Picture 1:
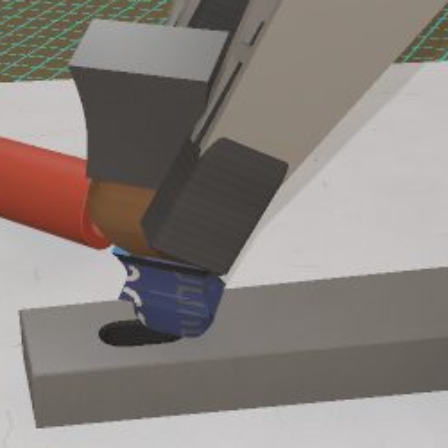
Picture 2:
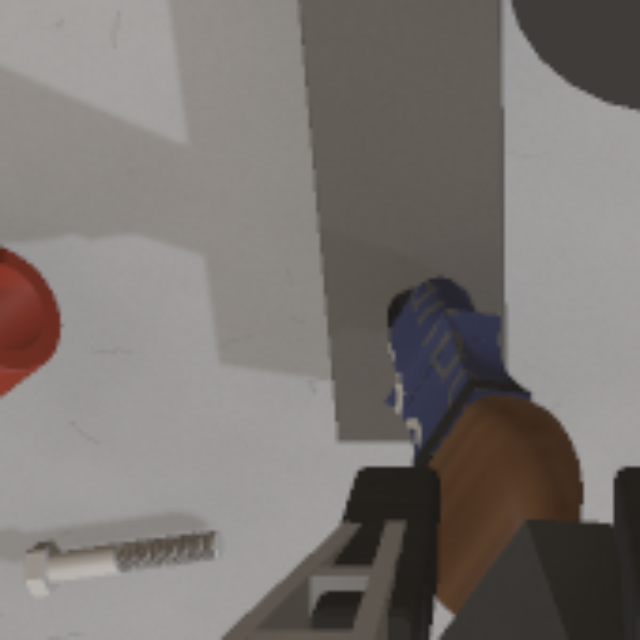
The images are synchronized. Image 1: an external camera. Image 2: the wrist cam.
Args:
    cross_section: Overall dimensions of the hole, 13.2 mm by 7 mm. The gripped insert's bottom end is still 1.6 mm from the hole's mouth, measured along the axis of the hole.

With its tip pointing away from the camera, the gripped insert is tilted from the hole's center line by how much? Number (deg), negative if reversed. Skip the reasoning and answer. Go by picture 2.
-4

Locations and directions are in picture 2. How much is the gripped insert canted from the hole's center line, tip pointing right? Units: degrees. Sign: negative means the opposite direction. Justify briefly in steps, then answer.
Tip at (424, 309)
30 mm back along its center line: (505, 531)
If it were straight, that would be at (406, 526)
The difference has a component of 99.4 px right
At about 9.94 px/mm, that's 99.4 / 9.94 = 10.0 mm
Its tail end leans asin(10.0 / 30) = 19° that way, so its tip points left
Answer: -19

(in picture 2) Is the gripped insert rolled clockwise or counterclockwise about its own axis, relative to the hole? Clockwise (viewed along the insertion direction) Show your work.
Across its tip, its midline runs from (404, 306) to (444, 312)
Matched to the hole, that would run from (401, 315) to (447, 303)
So it's rolled about 29° clockwise
Answer: clockwise

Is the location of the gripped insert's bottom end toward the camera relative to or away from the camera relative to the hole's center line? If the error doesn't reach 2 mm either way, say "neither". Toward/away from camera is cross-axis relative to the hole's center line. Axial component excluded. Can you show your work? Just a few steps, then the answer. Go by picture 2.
Picture 2: tip at (424, 309), hole at (423, 332)
Picture 1: tip at (174, 321), hole at (142, 331)
Let g be the gap along the axis, d the offset away from picture 2's camera, and s the offset to the right in picture 2
s ≈ -0.1 mm
In picture 2 it looks -2.6 mm out along the axis: 0.71 g + 0.71 d = -2.6
In picture 1 it looks 5.3 mm across the axis (right is positive): -1.0 d + 0.07 s = 5.3
Solving: g = 1.6 mm, d = -5.3 mm
Answer: toward

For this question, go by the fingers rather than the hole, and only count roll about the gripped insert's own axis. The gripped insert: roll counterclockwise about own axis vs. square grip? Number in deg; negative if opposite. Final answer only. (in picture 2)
-30

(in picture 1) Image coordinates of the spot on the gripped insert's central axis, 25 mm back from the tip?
(164, 215)

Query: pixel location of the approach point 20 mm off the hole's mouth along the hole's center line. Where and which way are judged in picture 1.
(136, 223)

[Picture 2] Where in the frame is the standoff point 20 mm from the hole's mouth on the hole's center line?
(412, 467)

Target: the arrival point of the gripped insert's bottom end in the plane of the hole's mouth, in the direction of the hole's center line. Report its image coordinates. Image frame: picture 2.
(425, 299)

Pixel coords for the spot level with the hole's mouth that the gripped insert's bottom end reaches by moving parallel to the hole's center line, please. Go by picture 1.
(175, 329)

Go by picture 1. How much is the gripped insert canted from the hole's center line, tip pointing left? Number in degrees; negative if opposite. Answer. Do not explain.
-2

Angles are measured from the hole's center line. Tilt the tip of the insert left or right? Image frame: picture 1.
Left
